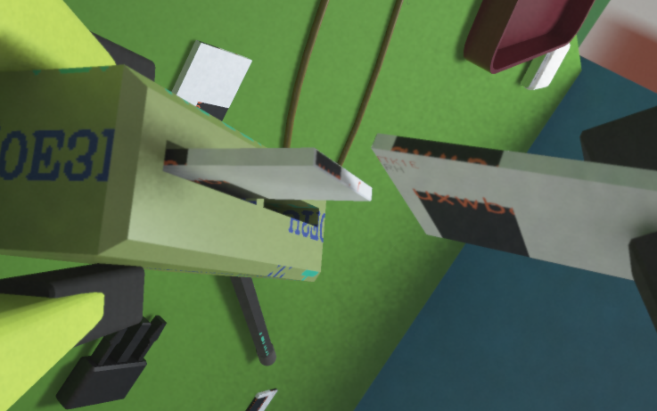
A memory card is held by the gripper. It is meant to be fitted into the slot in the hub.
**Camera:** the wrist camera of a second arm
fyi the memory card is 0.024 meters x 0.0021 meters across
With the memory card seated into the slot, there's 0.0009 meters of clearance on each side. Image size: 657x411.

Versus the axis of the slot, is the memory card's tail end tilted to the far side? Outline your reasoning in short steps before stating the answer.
If it were straight, the memory card would be seen about 77° from end-on
It's seen about 65° from end-on
Its tail end leans 77 - 65 = 12° to the near side, so its leading end points to the far side
So: no

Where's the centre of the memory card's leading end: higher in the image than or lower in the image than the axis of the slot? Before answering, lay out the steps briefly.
Leading end at (403, 189), slot at (294, 207)
Gap along the axis ≈ 25.8 mm
Pushed straight in, it lands at (231, 186)
Its miss has a component of 19.8 px toward the top of the picture
Scale that way ≈ 6.06 px/mm
Offset = 19.8 / 6.06 = 3.3 mm
So: higher

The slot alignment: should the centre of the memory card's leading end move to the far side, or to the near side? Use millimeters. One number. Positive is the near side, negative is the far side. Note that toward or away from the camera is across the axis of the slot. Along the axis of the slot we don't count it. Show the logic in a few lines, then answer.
Leading end at (403, 189), slot at (294, 207)
Gap along the axis ≈ 25.8 mm
Pushed straight in, it lands at (231, 186)
Its miss has a component of 62.8 px to the near side
Scale that way ≈ 2.63 px/mm
Offset = 62.8 / 2.63 = 23.9 mm
So: -23.9

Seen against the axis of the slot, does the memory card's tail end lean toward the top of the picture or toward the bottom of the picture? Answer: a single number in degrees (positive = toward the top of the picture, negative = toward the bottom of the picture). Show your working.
Leading end at (403, 189)
20 mm back along its center line: (557, 217)
If it were straight, that would be at (563, 191)
The difference has a component of 26.1 px toward the bottom of the picture
At about 8.38 px/mm, that's 26.1 / 8.38 = 3.1 mm
Its tail end leans asin(3.1 / 20) = 9° that way, so its leading end points toward the top of the picture
So: -9

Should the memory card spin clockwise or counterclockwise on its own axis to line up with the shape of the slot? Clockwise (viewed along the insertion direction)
counterclockwise

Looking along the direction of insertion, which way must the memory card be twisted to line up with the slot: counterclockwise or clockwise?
counterclockwise
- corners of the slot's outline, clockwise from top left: (265, 184), (319, 208), (317, 227), (263, 207)
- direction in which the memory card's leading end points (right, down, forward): [-0.84, -0.17, 0.51]
